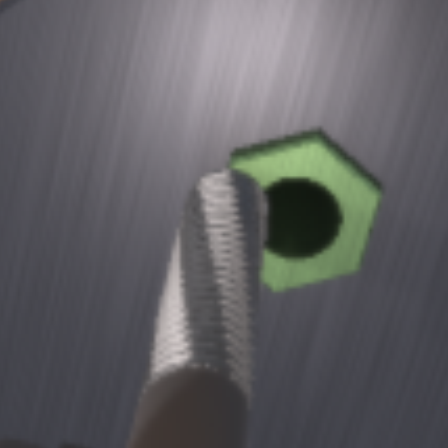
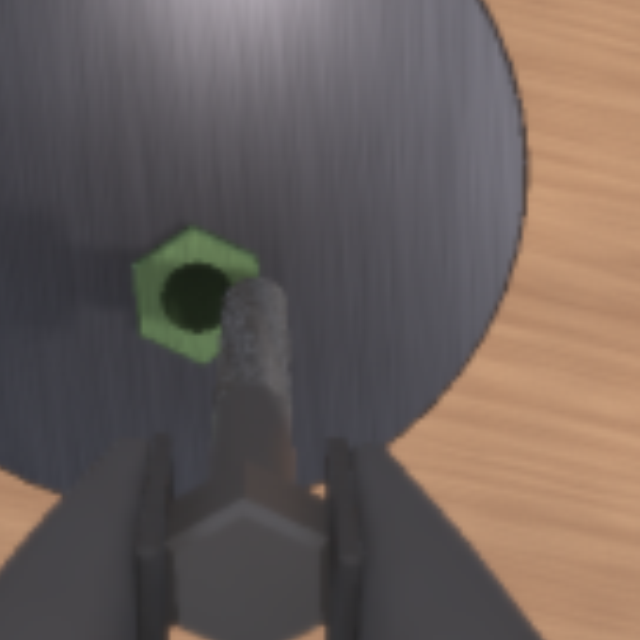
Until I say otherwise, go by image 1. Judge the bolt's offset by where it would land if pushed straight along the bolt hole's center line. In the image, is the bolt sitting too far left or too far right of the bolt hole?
Left
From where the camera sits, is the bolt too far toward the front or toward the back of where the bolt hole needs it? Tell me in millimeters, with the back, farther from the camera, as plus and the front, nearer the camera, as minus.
-1.6 mm
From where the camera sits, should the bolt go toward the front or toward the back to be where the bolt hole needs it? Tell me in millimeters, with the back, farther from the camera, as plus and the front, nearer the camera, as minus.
+1.6 mm
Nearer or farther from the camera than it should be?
nearer
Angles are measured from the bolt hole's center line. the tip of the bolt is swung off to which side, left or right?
left
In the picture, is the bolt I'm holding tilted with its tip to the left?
Yes
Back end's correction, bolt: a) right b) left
b
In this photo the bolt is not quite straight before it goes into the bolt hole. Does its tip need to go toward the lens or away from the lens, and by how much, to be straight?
Toward the lens, 4°
